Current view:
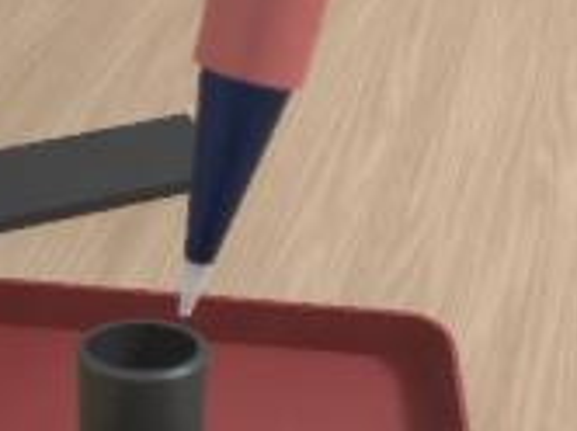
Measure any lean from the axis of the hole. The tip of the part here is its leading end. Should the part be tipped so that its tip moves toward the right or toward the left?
Its tip should move toward the right.
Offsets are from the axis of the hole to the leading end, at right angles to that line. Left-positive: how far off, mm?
-4.6 mm
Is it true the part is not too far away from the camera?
Yes
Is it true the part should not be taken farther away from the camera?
No
